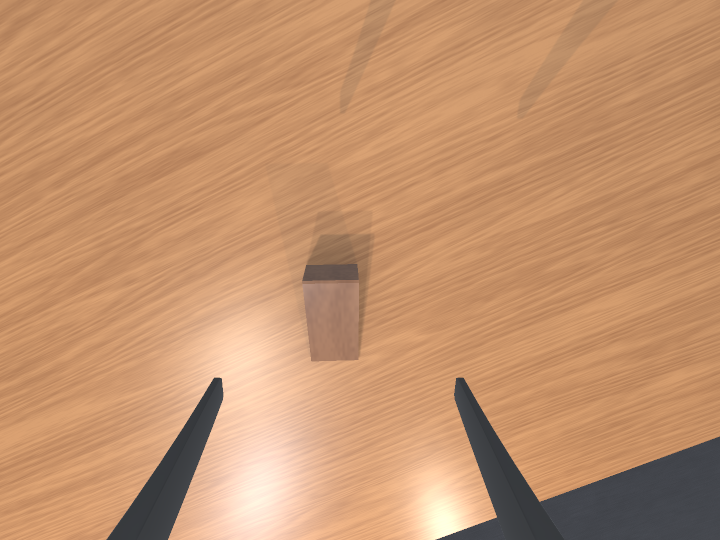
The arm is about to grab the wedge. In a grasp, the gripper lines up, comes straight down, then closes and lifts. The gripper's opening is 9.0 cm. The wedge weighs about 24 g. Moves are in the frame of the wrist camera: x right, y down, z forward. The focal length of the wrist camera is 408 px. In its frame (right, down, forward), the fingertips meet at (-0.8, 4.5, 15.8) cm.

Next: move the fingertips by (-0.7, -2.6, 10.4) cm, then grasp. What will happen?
It's held firmly, and lifts cleanly.

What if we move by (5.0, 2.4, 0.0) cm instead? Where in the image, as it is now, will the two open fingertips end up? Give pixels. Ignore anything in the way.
(353, 448) and (582, 447)

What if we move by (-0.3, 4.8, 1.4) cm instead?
(225, 491) and (439, 489)
